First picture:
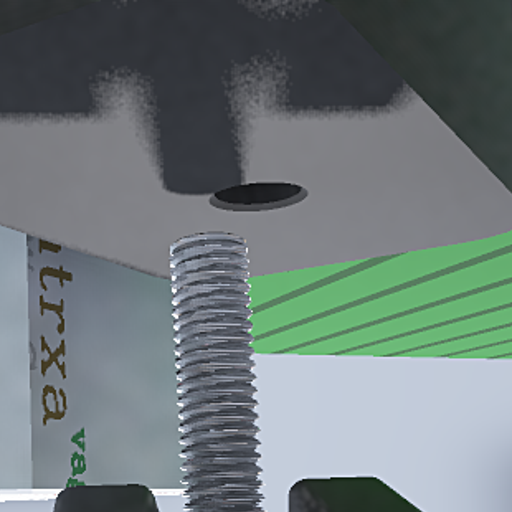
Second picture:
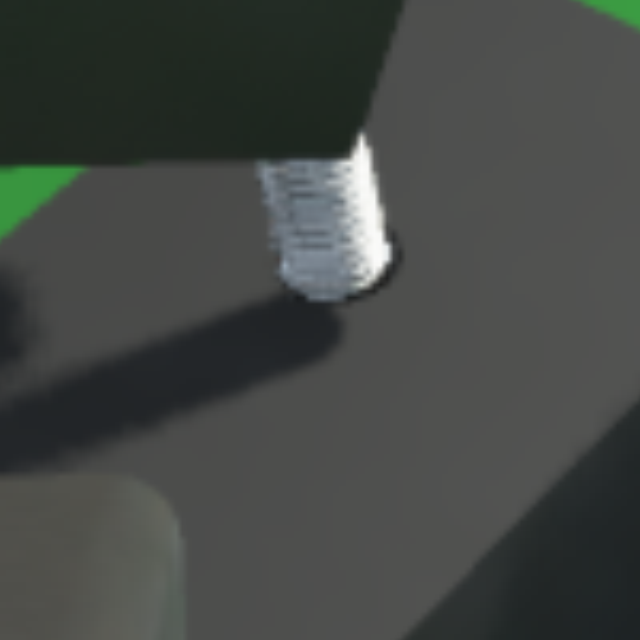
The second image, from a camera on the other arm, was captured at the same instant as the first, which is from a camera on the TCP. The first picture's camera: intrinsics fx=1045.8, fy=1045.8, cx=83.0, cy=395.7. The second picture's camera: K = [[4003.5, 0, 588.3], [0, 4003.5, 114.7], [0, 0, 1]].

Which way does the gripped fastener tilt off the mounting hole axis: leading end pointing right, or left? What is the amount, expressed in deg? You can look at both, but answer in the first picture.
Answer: 1° left
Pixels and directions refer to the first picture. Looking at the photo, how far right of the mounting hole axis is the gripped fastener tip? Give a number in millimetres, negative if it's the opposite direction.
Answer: -5.2
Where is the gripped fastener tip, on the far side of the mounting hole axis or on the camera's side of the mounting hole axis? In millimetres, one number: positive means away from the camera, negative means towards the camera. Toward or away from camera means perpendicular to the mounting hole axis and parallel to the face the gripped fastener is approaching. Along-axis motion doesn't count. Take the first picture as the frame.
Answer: -2.3
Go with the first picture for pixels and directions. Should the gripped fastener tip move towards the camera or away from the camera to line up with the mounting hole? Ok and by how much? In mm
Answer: 2.3 mm away
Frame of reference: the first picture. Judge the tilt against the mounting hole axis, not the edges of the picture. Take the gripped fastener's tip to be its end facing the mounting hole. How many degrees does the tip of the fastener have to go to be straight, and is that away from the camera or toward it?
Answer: 5°, toward the camera
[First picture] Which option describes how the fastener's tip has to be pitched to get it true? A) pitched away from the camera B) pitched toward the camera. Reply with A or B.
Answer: B
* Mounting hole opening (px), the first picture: (258, 197)
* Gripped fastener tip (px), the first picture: (207, 244)
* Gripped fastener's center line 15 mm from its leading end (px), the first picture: (217, 392)
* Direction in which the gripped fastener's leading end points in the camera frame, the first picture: [-0.03, -0.98, 0.20]
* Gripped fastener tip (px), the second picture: (332, 261)
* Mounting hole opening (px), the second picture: (334, 256)
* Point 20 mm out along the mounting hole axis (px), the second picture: (319, 52)
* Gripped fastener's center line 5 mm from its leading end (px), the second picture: (323, 212)
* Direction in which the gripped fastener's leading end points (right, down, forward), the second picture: [0.10, 0.72, 0.69]
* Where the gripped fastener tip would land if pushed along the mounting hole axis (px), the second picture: (336, 311)
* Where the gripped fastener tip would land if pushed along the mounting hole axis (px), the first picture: (205, 194)
